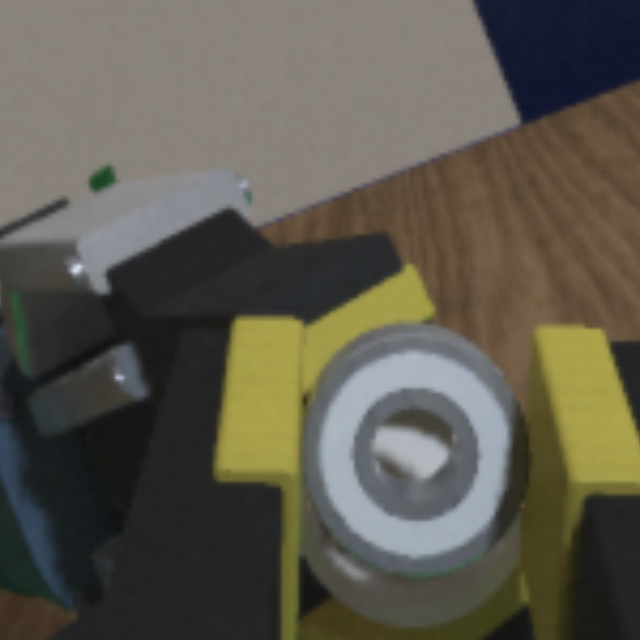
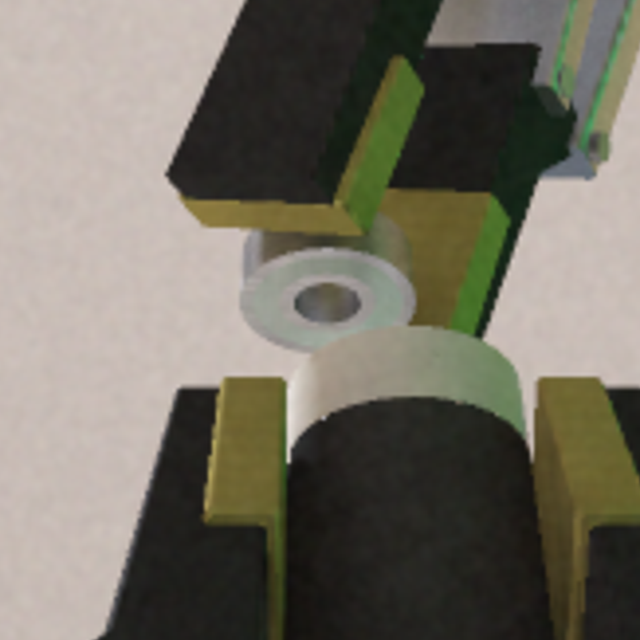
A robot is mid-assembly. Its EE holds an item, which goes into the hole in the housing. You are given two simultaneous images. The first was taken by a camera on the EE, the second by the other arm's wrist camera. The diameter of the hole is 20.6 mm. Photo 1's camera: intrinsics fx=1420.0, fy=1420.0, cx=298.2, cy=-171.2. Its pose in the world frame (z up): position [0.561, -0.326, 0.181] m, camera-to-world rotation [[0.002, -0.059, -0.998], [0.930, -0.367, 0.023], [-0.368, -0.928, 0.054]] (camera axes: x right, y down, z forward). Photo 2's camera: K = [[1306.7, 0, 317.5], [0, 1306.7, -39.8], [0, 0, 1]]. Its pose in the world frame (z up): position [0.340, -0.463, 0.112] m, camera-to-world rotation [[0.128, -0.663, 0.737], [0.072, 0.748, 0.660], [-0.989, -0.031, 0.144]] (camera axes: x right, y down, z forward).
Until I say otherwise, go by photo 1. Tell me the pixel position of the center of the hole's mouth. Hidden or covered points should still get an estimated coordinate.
[410, 495]
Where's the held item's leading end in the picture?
[410, 436]
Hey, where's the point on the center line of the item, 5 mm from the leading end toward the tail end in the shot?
[414, 449]
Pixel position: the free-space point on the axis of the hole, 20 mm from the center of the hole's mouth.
[425, 557]
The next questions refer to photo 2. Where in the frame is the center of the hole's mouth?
[404, 394]
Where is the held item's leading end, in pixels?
[327, 303]
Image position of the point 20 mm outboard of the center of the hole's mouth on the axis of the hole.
[395, 242]
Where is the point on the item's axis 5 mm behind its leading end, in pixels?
[327, 268]
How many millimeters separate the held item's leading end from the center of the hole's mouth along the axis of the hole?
13.7 mm
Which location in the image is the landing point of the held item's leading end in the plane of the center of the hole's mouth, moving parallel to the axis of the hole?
[328, 410]
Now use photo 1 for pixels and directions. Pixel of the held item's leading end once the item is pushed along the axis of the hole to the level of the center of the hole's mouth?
[402, 406]
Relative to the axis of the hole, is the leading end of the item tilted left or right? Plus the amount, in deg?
0.0°
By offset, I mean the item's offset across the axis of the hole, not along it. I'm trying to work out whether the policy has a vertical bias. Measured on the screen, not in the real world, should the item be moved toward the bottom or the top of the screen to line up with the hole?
Bottom
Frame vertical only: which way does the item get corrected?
Toward the bottom
